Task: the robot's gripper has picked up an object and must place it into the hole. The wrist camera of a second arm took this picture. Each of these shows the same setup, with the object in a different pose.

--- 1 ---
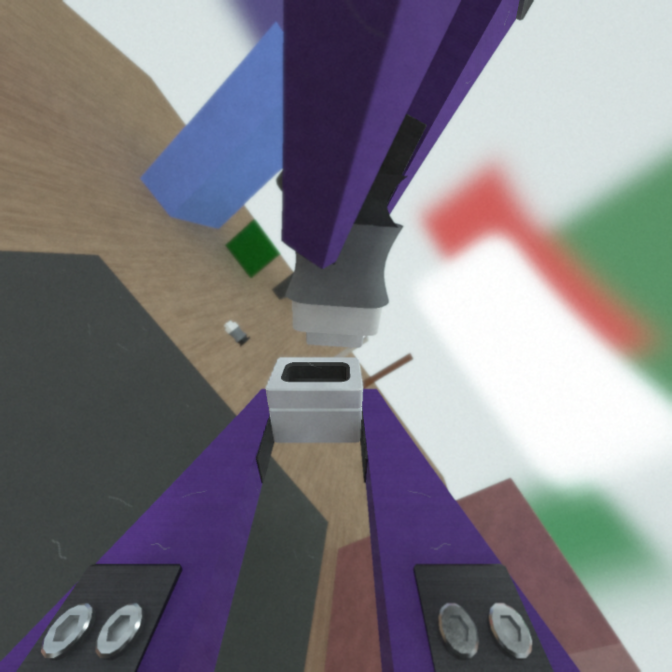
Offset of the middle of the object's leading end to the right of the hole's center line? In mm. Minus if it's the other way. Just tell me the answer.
6.3
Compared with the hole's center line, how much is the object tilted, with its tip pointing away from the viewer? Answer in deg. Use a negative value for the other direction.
5
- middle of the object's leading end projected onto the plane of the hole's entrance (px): x=334, y=366
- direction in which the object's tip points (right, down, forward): [-0.08, 0.86, 0.50]

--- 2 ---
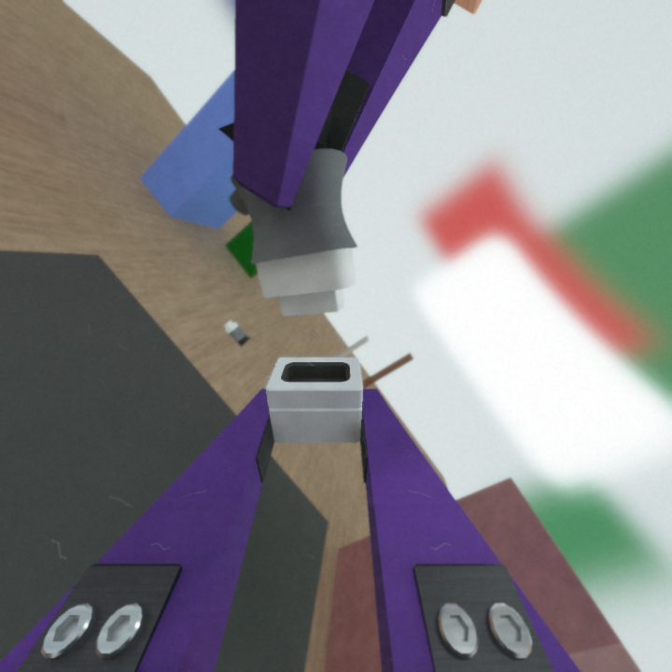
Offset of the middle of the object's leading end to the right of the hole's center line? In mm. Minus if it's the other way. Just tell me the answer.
0.1
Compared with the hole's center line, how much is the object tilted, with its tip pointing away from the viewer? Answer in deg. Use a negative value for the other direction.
-9
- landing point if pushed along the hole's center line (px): x=316, y=371
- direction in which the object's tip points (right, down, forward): [0.15, 0.94, 0.30]

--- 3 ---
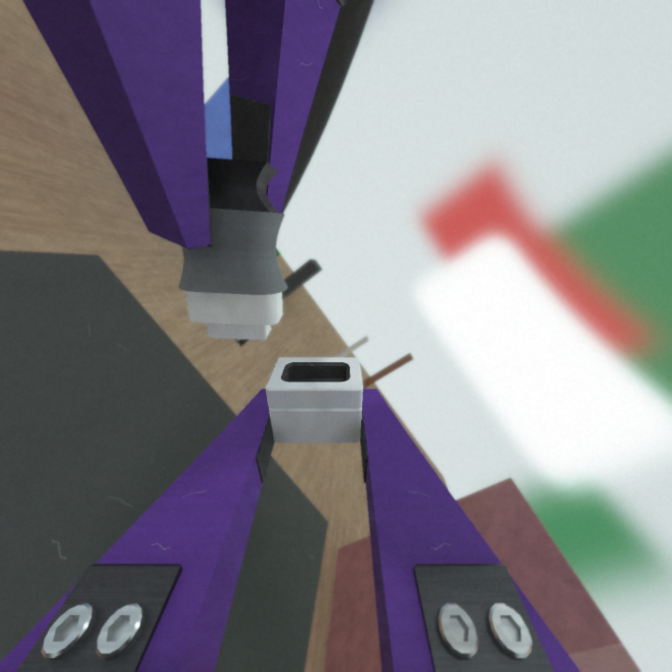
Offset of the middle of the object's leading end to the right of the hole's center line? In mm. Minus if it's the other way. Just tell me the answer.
-22.9
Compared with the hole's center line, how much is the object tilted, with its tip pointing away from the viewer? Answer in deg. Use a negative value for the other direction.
0
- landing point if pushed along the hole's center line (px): x=247, y=365
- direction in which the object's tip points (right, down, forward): [-0.06, 0.91, 0.42]

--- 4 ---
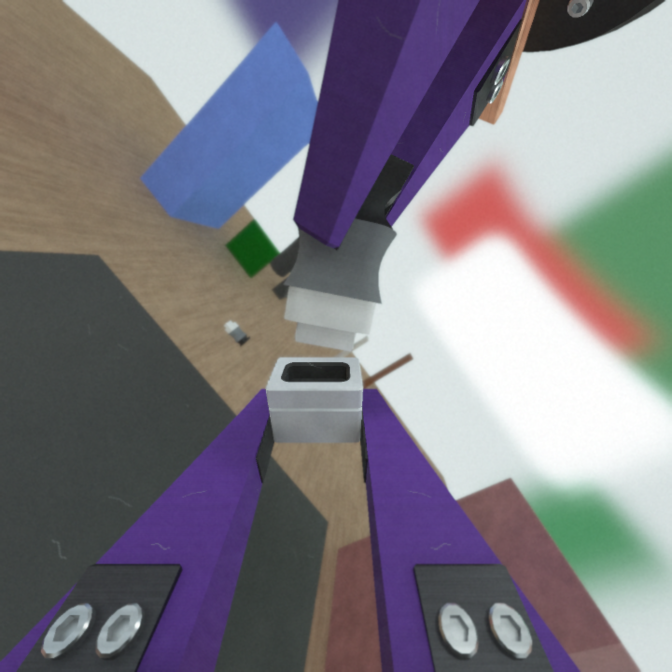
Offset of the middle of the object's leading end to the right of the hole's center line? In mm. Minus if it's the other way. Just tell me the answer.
2.7
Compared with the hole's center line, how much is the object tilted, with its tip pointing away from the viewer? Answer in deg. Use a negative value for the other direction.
-16
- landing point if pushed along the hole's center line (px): x=324, y=371
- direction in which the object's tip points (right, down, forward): [-0.19, 0.97, 0.14]

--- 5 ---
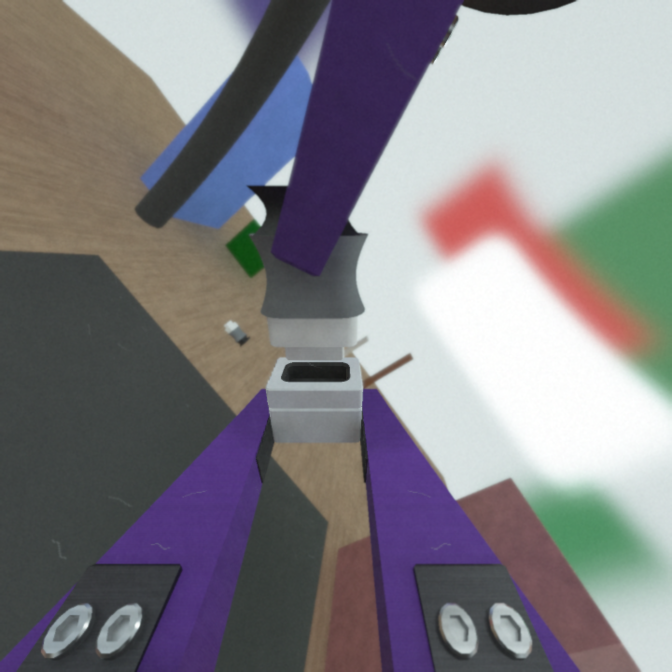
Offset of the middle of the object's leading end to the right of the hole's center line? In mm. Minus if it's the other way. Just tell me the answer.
0.0
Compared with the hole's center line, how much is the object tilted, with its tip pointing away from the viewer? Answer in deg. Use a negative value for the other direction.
0
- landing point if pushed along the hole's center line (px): x=316, y=371
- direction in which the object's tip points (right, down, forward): [0.00, 0.90, 0.44]

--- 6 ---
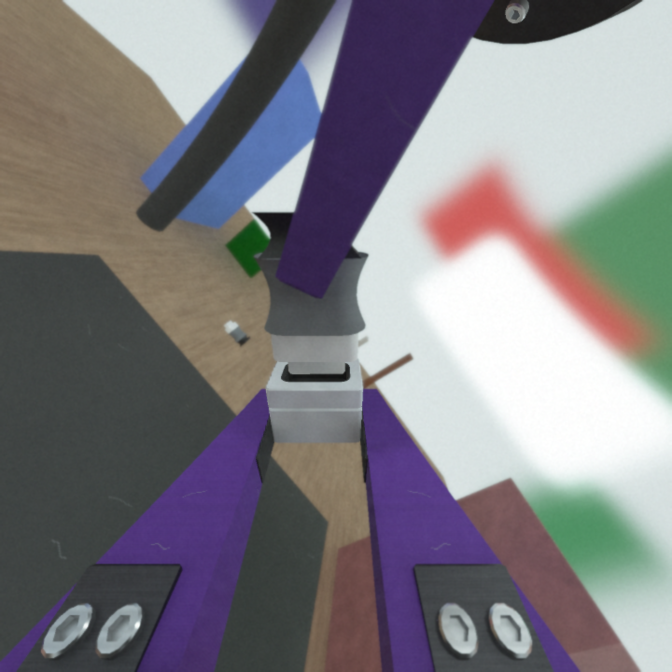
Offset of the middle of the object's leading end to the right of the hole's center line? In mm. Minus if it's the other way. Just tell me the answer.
0.4
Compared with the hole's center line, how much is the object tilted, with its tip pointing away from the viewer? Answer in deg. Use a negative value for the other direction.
0
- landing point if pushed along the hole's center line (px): x=317, y=371
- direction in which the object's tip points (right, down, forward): [0.00, 0.90, 0.44]

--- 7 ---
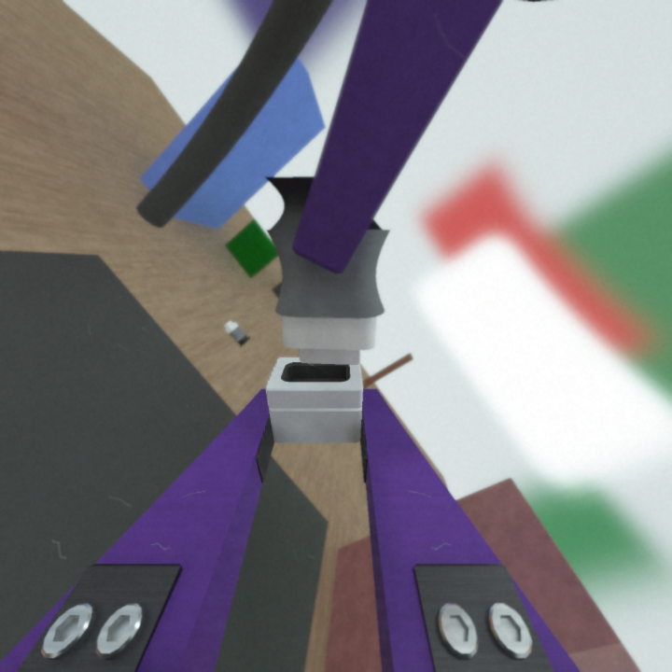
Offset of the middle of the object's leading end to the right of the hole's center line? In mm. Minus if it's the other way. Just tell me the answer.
4.7
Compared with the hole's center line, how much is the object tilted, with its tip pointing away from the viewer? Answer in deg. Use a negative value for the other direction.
-3
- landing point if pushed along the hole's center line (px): x=331, y=378
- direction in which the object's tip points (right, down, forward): [0.00, 0.92, 0.39]
